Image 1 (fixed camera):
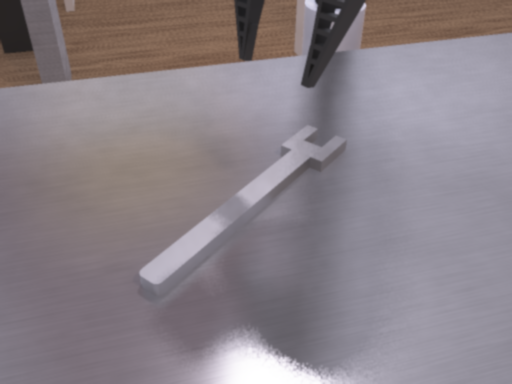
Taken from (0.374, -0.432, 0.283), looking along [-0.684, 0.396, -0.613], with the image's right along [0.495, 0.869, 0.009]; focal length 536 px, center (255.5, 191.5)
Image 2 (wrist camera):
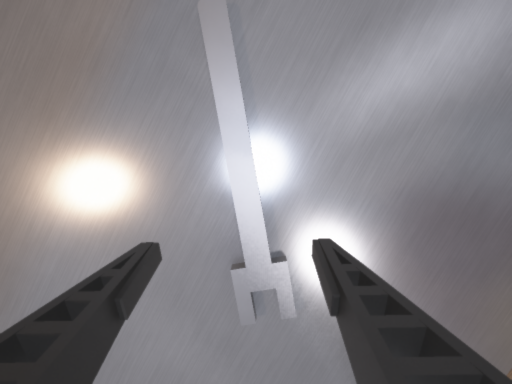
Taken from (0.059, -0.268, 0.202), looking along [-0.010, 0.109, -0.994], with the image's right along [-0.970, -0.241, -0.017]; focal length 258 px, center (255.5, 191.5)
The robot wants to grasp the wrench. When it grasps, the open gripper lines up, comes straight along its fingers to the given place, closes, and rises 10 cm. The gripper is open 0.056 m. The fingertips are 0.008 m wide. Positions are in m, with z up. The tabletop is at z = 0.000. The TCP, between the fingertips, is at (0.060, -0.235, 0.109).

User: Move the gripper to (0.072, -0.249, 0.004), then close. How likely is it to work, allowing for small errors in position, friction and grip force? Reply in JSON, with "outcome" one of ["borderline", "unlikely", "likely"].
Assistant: {"outcome": "likely"}
